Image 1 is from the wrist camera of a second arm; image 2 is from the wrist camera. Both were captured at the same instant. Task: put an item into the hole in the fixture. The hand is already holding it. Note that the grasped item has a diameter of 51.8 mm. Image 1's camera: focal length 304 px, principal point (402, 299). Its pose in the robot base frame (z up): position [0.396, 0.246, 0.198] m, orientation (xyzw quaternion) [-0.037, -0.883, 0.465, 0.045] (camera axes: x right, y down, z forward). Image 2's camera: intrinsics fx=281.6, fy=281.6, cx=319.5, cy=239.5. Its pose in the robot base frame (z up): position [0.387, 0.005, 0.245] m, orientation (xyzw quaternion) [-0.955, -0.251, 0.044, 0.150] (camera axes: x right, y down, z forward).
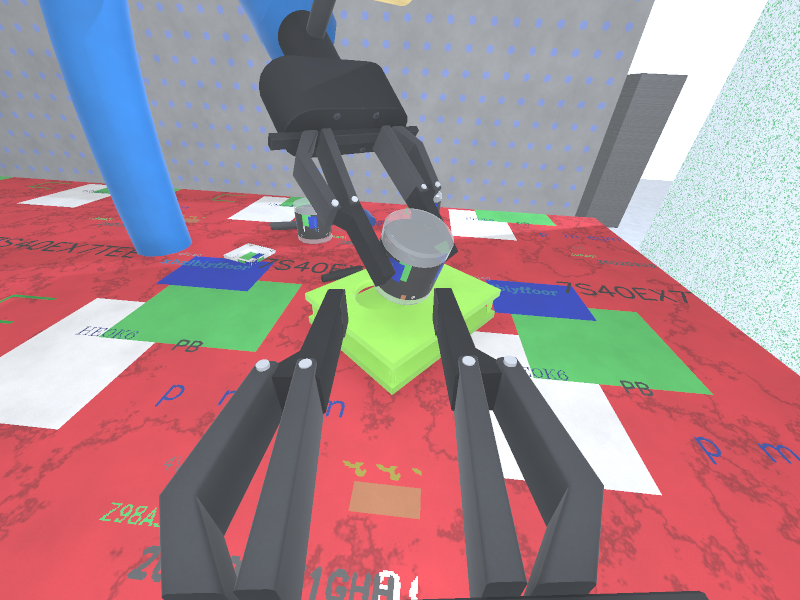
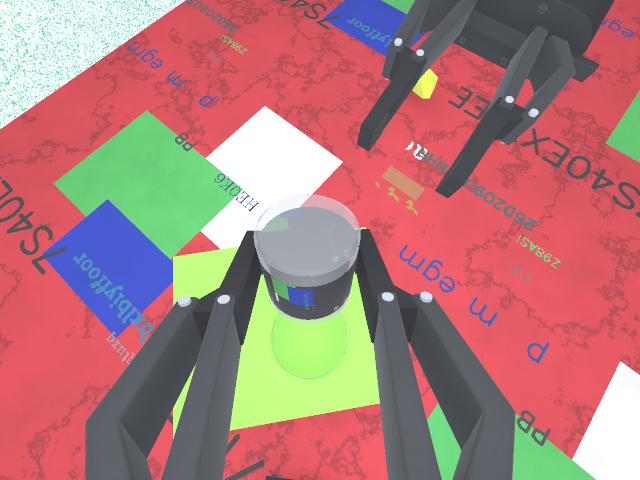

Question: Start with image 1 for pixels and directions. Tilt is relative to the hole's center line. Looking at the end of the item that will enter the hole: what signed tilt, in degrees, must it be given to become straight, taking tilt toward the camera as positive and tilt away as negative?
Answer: 18°
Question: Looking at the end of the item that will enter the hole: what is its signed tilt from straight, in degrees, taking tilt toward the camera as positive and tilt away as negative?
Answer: -18°
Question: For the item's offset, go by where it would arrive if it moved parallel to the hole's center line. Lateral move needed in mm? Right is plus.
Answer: -16.6 mm
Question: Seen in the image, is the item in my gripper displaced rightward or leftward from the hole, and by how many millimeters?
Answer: Rightward, 16.6 mm
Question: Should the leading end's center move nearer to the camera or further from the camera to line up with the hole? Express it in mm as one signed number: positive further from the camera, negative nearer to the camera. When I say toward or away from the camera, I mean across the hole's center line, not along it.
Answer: 26.4
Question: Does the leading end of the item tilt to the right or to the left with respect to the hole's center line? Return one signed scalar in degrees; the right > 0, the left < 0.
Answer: -11
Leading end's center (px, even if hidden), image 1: (401, 281)
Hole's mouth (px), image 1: (382, 292)
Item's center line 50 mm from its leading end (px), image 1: (417, 237)
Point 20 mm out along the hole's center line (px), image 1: (383, 274)
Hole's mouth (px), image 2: (309, 337)
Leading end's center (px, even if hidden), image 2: (309, 286)
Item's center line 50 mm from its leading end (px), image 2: (307, 237)
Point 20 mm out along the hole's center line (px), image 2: (307, 337)
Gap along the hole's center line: 29.0 mm
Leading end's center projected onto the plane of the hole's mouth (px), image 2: (311, 292)
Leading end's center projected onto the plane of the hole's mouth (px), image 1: (400, 309)
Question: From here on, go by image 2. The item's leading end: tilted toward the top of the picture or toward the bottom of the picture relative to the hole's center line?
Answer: Down
